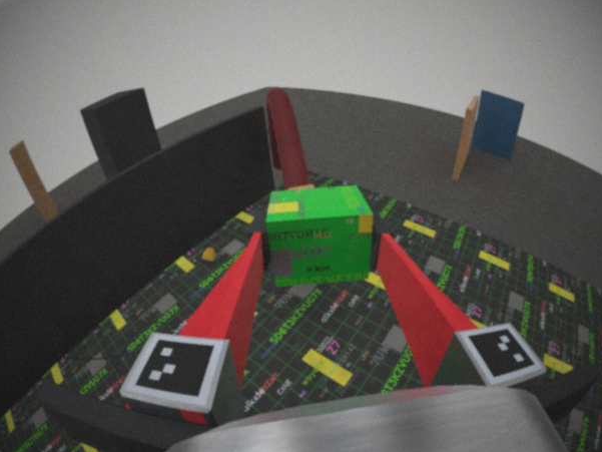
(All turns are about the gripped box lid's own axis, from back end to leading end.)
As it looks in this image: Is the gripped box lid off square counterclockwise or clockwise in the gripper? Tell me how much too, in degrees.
5° counterclockwise

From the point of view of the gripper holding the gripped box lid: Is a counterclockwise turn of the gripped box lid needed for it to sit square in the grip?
no
